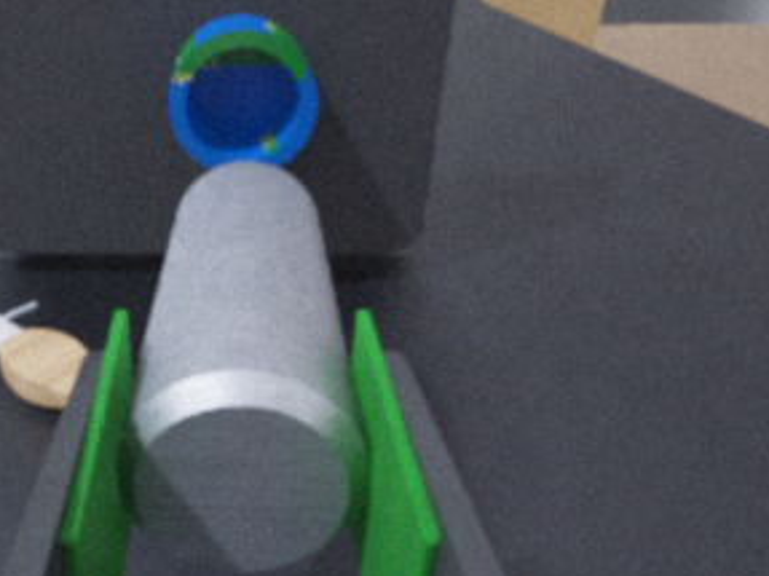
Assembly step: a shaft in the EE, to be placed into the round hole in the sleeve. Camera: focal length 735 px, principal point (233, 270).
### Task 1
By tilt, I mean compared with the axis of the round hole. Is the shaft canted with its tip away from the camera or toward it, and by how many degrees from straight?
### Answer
Tip away from the camera, 3°
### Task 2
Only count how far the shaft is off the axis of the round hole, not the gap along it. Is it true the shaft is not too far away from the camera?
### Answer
No
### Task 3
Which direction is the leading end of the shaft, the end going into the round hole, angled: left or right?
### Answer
right
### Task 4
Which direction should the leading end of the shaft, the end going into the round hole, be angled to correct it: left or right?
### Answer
left
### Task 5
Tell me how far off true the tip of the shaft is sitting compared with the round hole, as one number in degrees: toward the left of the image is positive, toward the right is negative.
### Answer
-2°
